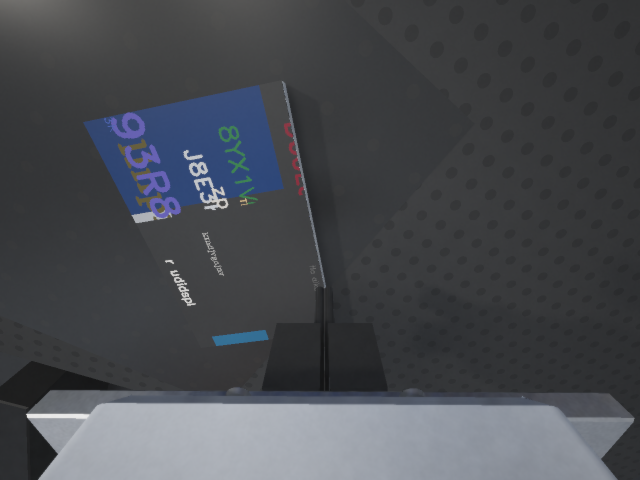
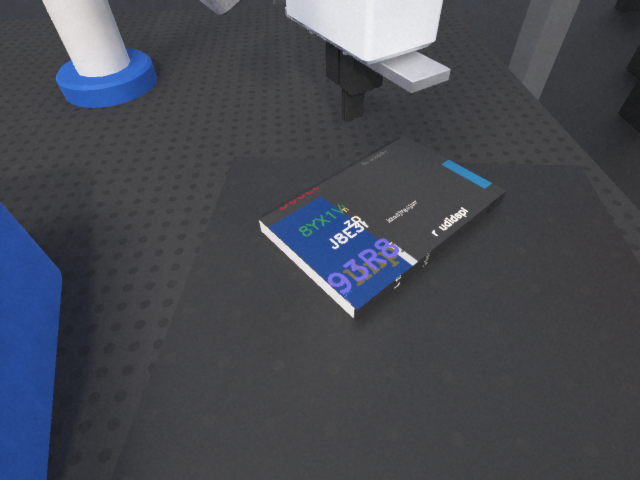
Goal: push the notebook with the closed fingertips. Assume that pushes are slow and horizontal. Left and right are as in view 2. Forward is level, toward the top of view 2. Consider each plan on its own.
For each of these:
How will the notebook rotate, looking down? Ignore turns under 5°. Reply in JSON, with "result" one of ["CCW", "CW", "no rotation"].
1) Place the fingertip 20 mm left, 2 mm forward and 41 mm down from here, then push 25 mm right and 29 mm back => {"result": "no rotation"}
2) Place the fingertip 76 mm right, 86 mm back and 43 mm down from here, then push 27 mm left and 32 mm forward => {"result": "CCW"}
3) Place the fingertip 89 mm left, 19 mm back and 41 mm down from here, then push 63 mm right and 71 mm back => {"result": "CCW"}
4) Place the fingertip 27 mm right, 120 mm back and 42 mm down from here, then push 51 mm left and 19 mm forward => {"result": "CW"}
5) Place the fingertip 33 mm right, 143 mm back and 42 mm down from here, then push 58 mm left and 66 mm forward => {"result": "CW"}
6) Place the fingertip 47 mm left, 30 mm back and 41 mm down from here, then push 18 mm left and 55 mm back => {"result": "CCW"}
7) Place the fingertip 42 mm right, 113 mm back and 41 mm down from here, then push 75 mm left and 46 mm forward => {"result": "CW"}
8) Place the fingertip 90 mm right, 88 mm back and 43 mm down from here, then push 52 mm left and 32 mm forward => {"result": "no rotation"}
